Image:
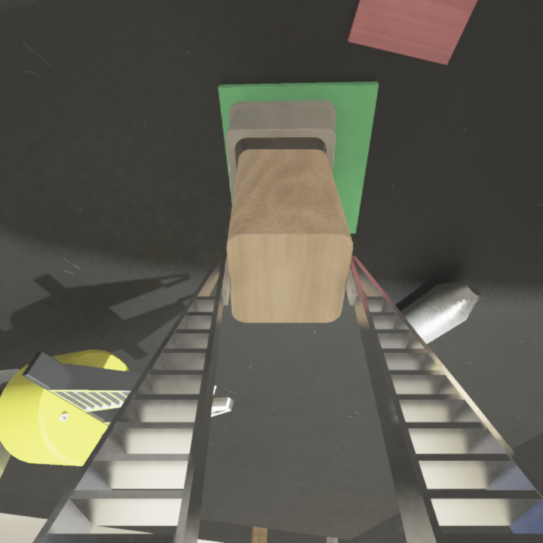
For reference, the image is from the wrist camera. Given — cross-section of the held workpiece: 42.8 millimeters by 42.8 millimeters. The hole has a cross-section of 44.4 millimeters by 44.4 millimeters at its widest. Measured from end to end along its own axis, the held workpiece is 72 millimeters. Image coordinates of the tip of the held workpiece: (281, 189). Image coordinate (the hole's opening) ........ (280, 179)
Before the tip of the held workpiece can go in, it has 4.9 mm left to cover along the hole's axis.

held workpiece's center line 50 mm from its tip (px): (285, 248)
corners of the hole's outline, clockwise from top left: (233, 137), (327, 136), (321, 215), (241, 215)
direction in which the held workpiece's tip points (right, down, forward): [0.00, -0.65, 0.76]
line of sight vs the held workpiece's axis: 28°
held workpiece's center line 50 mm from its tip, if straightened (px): (277, 254)
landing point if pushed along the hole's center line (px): (282, 184)
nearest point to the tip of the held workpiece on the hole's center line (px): (280, 184)

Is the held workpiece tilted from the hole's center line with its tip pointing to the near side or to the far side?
far side

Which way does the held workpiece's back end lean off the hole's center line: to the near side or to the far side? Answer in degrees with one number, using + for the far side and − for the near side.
-4

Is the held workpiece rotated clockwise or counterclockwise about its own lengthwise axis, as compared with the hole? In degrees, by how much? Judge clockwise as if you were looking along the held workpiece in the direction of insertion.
clockwise, 2°

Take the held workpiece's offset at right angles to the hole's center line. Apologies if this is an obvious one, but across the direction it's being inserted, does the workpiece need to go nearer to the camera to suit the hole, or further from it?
nearer

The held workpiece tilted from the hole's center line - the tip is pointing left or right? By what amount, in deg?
left, 4°

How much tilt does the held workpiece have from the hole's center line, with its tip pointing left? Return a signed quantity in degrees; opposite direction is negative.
4
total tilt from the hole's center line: 5°
